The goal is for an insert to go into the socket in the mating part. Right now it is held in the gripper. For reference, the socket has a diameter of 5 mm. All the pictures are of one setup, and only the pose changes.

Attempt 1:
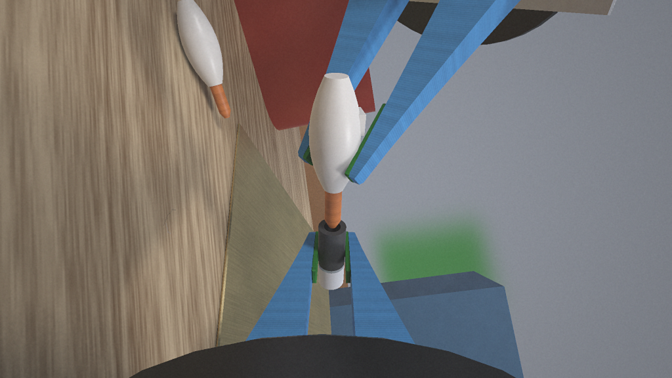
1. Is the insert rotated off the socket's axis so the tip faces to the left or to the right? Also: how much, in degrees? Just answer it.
Right, 0.1 degrees

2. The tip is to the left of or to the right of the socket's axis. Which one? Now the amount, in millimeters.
Right, 0.1 mm

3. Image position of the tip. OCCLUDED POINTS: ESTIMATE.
[332, 225]

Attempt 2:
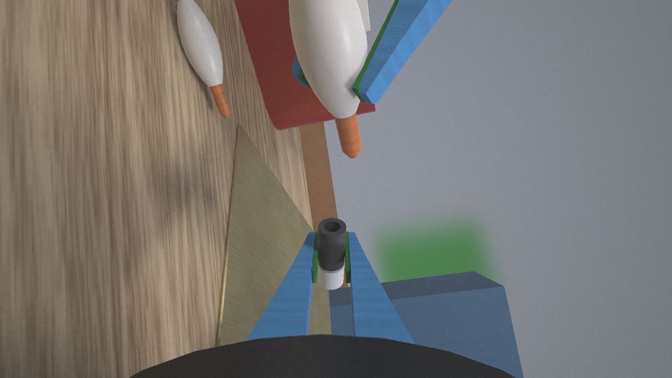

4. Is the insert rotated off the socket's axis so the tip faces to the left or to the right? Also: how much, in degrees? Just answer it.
Right, 11.3 degrees

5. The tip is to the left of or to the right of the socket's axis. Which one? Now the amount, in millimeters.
Right, 4.7 mm

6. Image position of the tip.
[353, 155]

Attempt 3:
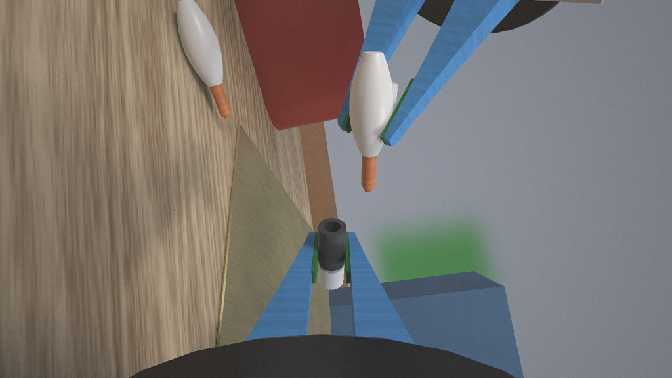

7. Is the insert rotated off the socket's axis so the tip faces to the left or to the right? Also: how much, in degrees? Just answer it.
Right, 2.6 degrees

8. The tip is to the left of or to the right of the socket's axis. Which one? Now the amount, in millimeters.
Right, 10.5 mm

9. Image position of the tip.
[367, 190]

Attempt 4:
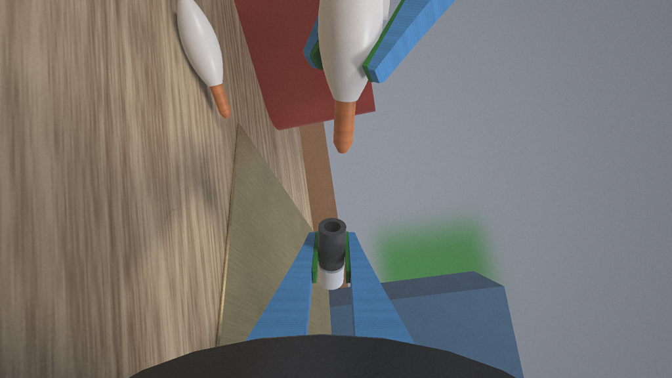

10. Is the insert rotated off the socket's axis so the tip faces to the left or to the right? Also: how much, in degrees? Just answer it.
Left, 1.1 degrees

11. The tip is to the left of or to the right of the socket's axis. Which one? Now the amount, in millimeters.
Right, 2.0 mm

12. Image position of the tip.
[342, 151]
